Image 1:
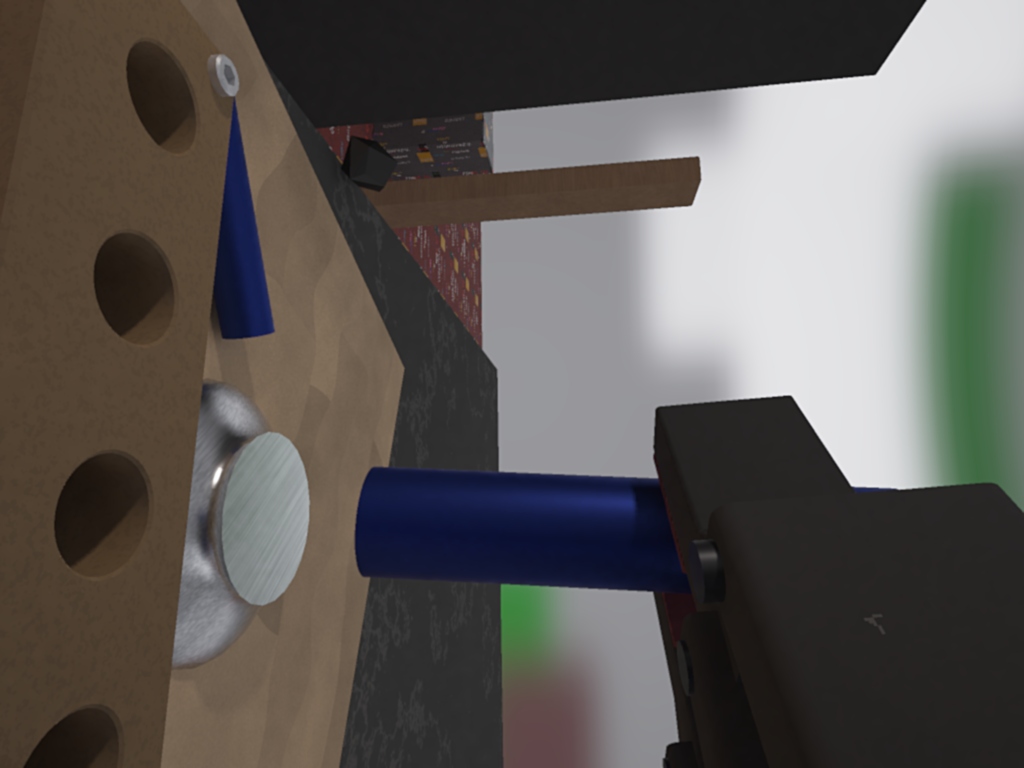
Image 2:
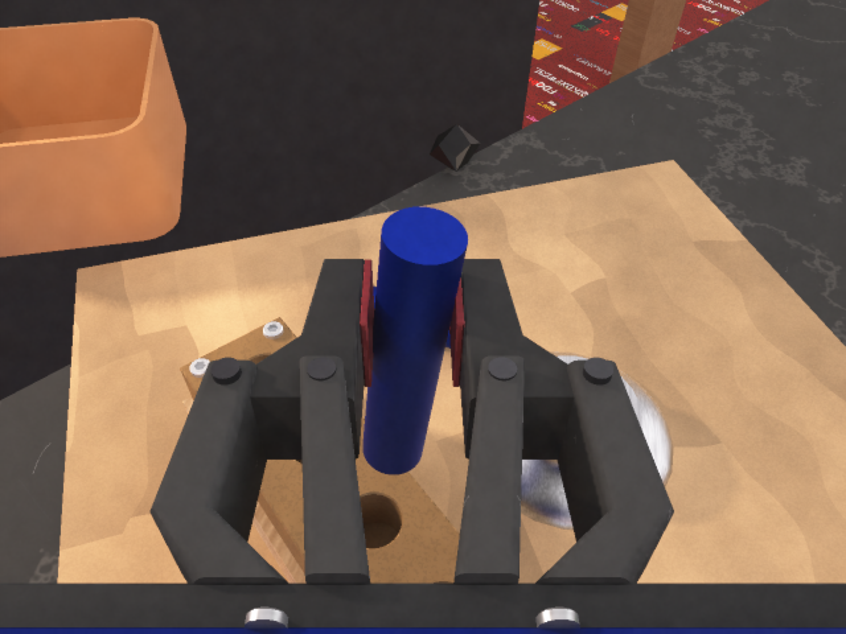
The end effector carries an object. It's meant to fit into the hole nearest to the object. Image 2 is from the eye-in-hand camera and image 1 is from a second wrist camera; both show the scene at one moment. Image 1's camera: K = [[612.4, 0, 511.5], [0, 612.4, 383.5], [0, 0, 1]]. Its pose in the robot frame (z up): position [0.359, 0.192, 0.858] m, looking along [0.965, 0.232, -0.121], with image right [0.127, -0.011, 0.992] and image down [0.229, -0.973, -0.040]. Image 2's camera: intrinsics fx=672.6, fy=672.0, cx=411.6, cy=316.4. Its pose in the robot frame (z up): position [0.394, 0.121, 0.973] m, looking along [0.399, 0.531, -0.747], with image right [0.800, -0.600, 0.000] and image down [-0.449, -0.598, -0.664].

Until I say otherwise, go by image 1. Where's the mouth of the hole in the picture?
(109, 513)

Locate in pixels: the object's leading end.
(371, 520)

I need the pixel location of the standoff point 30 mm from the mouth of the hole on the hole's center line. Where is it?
(323, 510)

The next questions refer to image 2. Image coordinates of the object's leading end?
(392, 447)

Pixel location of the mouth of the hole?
(373, 519)

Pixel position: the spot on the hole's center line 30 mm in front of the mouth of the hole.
(368, 466)

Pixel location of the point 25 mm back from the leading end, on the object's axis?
(401, 388)

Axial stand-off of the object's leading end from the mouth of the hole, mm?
34 mm

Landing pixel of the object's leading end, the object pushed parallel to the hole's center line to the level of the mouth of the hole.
(395, 509)

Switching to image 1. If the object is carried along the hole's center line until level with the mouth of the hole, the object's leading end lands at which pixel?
(143, 523)

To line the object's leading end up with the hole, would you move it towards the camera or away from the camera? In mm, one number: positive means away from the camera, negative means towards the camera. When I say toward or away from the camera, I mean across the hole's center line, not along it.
-7

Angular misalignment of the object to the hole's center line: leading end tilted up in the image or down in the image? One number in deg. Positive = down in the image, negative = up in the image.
-3

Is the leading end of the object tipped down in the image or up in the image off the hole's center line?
up

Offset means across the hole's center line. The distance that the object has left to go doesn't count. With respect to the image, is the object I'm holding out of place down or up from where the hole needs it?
down

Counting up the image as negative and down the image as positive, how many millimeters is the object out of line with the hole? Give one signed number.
+1 mm

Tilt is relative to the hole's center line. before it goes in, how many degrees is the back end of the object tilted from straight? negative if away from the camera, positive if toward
-5°

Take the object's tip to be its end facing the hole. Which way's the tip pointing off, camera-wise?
Toward the camera.
